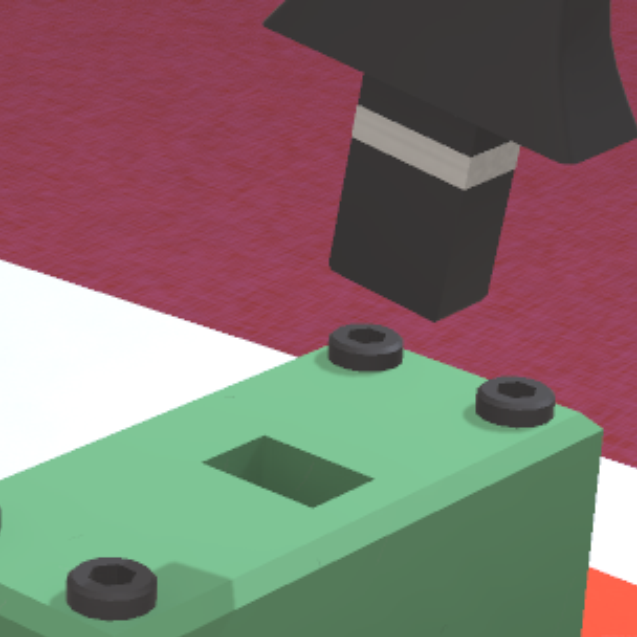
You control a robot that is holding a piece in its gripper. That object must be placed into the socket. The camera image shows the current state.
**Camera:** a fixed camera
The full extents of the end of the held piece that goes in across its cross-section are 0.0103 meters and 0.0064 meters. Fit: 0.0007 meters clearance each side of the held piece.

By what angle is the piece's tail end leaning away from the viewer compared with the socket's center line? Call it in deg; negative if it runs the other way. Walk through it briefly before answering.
If it were straight, the piece would be seen about 69° from end-on
It's seen about 64° from end-on
Its tail end leans 69 - 64 = 5° toward the viewer, so its bottom points away from the viewer
Final answer: -5
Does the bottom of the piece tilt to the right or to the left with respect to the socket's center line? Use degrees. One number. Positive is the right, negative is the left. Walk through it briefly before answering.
Bottom at x=406, y=285
20 mm back along its center line: x=456, y=36
If it were straight, that would be at x=425, y=24
The difference has a component of 31.0 px to the right
At about 14.02 px/mm, that's 31.0 / 14.02 = 2.2 mm
Its tail end leans asin(2.2 / 20) = 6° that way, so its bottom points to the left
Final answer: -6
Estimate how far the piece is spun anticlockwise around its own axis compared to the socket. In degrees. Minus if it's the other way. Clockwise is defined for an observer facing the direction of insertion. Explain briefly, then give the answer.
Across its bottom, its midline runs from x=355, y=260 to x=458, y=311
Matched to the socket, that would run from x=357, y=259 to x=457, y=312
So it's rolled about 2° anticlockwise
Final answer: 2
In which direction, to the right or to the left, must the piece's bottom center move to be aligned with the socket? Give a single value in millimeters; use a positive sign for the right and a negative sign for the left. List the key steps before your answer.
Bottom at x=406, y=285, socket at x=287, y=470
Gap along the axis ≈ 19.1 mm
Pushed straight in, it lands at x=389, y=515
Its miss has a component of 104.4 px to the right
Scale that way ≈ 12.67 px/mm
Offset = 104.4 / 12.67 = 8.2 mm
Final answer: -8.2
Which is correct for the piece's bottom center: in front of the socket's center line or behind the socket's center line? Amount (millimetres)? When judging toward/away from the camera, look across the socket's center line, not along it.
in front, 7.2 mm
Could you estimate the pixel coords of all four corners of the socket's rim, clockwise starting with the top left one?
x=200, y=462, x=264, y=435, x=375, y=479, x=312, y=508
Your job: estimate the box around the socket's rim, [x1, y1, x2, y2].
[200, 435, 375, 508]
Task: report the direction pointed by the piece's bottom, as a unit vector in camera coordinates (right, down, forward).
[-0.14, 0.83, 0.55]
